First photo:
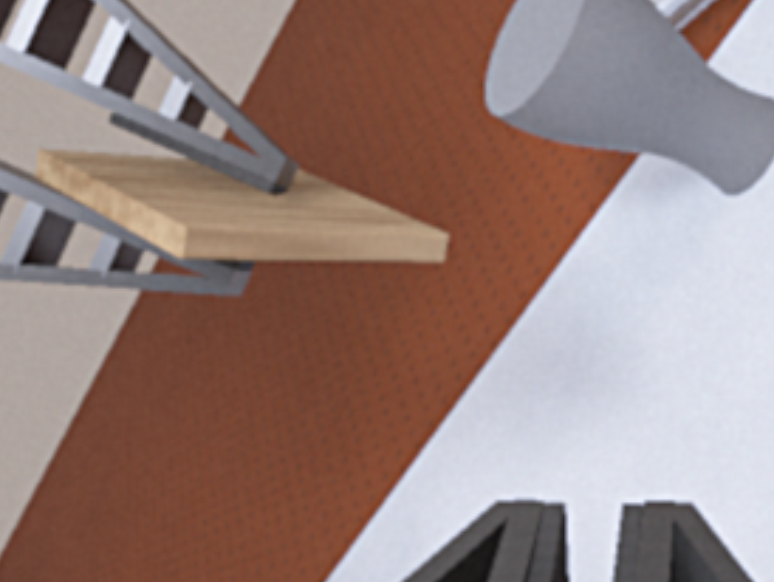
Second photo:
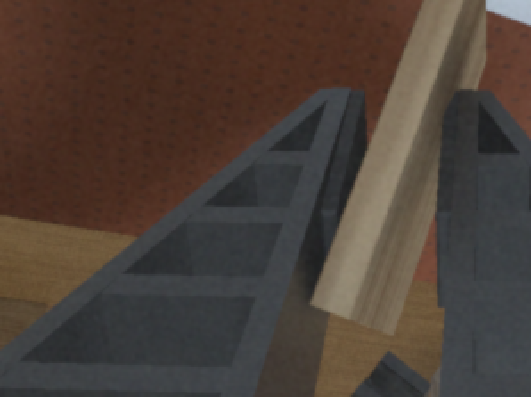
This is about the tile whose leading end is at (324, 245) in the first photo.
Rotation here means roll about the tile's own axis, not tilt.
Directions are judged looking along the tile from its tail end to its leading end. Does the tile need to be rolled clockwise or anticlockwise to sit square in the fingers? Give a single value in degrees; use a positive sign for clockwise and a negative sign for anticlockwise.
-18

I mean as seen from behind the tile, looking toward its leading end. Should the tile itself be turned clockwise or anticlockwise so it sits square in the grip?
Anticlockwise

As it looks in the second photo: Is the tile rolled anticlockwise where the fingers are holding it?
No
